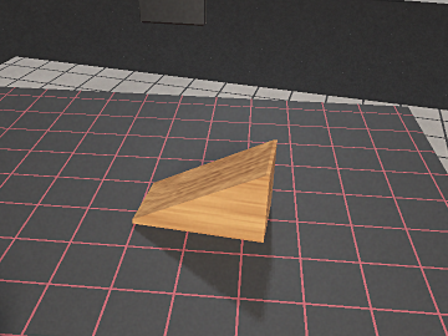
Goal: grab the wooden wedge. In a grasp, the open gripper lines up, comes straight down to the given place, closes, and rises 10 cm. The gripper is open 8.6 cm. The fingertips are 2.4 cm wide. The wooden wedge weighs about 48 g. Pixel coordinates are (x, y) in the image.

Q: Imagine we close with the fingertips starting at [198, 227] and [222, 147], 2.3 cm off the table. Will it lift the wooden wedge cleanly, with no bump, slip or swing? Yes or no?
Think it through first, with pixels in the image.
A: Way in: clear.
The fingers overlap it by 1.1 cm from their tips.
Width at the pads: 4.0 cm
Once gripped, the pads press on it head-on.
Weight: about 48 g
Center of mass: [223, 194], 0.4 cm horizontally from the middle of where it's gripped
The pads can hold that.
Answer: Yes
